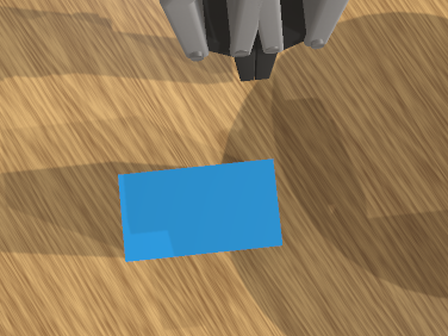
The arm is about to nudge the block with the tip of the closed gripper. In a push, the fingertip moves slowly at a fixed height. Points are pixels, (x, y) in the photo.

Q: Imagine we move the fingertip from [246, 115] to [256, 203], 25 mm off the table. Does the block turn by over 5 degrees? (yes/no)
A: yes

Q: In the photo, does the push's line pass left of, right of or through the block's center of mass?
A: Right of it

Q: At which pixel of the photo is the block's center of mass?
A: [204, 212]

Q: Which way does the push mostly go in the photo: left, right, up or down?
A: down
